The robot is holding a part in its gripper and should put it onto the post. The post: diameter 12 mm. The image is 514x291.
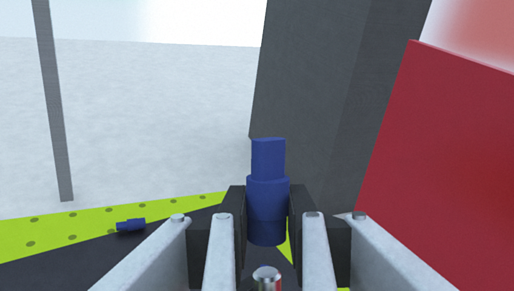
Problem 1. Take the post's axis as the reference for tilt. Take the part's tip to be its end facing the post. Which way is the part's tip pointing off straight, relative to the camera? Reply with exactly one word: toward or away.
toward

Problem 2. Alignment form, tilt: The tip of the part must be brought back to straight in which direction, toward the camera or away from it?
The tip must be brought back 2° away from the camera.

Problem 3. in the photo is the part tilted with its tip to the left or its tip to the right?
left

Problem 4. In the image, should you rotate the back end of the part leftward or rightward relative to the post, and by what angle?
Leftward, 2°

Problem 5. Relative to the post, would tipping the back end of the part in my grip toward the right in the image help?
No

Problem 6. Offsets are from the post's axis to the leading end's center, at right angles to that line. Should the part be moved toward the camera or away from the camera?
toward the camera

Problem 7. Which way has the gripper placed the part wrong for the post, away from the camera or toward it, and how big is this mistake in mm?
Away from the camera, 5.5 mm.
